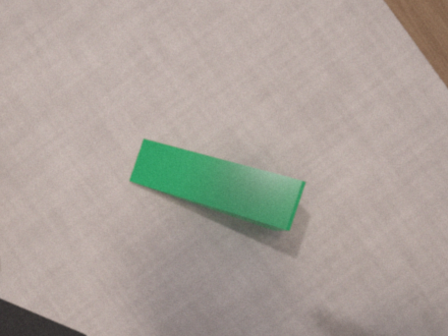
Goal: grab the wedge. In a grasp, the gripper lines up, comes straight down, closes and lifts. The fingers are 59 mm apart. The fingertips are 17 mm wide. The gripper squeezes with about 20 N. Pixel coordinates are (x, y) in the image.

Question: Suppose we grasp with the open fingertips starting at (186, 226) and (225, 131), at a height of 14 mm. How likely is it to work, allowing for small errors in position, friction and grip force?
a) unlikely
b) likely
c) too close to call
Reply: b
